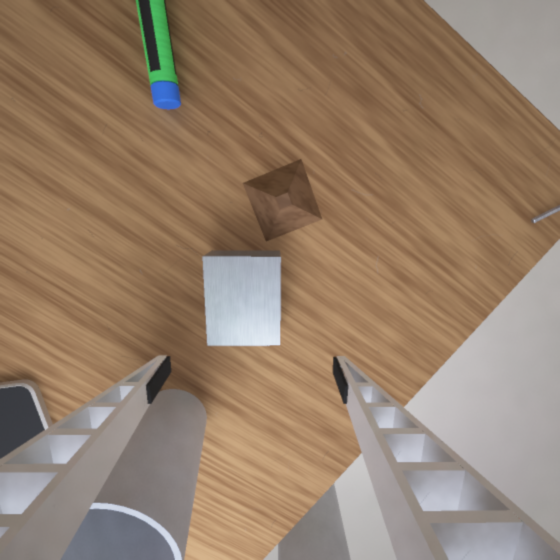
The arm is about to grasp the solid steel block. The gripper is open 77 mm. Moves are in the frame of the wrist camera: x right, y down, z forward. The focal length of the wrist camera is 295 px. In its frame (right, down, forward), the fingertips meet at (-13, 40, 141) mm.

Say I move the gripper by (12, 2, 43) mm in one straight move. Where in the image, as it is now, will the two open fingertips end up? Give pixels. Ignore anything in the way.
(216, 346) and (339, 346)

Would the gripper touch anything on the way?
No

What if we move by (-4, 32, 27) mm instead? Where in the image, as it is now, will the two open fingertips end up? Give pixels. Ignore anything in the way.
(180, 407) and (316, 407)

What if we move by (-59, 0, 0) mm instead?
(47, 363) and (210, 364)
